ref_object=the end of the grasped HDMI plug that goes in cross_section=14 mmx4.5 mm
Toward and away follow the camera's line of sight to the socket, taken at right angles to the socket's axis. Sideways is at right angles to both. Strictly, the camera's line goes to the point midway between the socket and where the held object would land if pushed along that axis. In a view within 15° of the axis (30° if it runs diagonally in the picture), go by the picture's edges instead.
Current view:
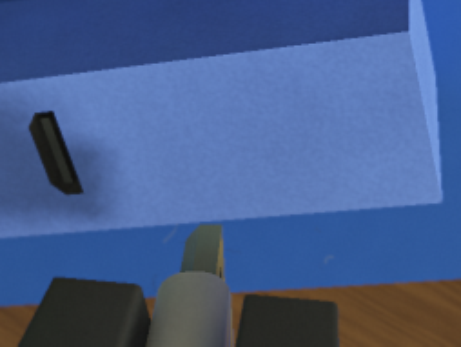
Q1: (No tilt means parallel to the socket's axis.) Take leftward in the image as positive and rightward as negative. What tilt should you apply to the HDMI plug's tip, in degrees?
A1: -8°

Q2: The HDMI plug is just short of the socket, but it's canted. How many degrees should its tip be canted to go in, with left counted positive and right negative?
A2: -8°

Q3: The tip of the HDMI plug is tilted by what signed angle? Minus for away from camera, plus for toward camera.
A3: -5°

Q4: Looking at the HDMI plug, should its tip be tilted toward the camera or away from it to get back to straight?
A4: toward

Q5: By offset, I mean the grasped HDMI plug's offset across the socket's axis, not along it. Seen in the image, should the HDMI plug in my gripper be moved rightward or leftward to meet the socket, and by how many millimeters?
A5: Leftward, 25 mm

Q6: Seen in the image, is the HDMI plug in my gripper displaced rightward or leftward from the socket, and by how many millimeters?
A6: Rightward, 25 mm

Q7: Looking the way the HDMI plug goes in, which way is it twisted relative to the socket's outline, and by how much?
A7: Clockwise, 12°

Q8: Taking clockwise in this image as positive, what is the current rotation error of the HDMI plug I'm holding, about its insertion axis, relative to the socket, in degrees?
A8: +12°
